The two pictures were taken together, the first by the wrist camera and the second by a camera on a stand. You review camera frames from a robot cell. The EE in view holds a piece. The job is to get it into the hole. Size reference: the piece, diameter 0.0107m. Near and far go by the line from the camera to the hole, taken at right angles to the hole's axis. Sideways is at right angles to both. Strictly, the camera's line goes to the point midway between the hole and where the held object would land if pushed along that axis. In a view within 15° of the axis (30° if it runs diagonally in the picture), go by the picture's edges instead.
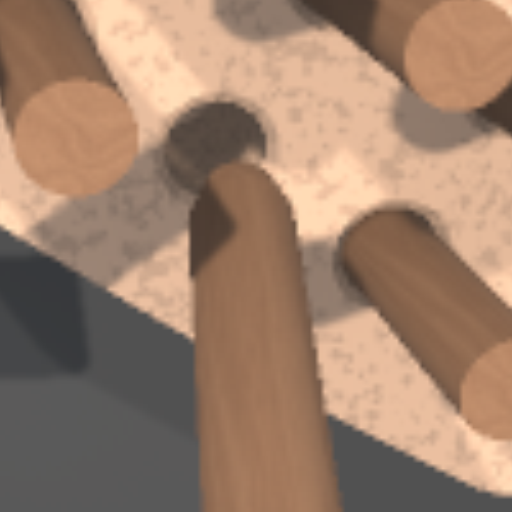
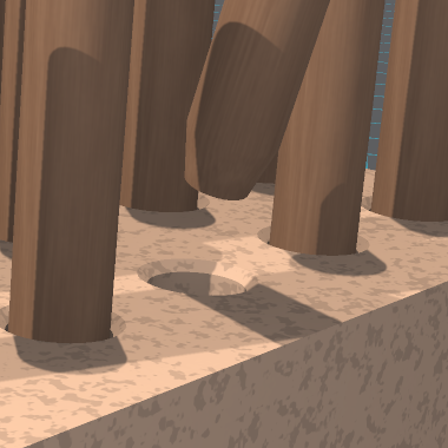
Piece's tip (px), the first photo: [238, 191]
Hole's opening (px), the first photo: [217, 152]
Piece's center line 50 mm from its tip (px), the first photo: [269, 484]
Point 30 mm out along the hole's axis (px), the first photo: [277, 238]
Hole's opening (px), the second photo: [197, 276]
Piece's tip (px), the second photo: [216, 184]
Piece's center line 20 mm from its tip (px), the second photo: [270, 20]
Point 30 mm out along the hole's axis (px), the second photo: [220, 15]
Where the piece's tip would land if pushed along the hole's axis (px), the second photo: [208, 277]
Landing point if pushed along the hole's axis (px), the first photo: [218, 162]
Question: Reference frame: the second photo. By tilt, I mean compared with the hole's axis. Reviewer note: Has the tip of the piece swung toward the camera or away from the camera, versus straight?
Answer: The tip has swung 8° away from the camera.
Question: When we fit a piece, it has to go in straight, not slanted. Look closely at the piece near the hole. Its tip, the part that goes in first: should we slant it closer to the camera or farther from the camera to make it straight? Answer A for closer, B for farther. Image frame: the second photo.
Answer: A
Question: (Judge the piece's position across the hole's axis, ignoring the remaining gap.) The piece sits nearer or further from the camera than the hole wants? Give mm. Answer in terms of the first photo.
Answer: Further, 1 mm.
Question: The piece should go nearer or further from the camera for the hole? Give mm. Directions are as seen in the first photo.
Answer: Nearer, 1 mm.
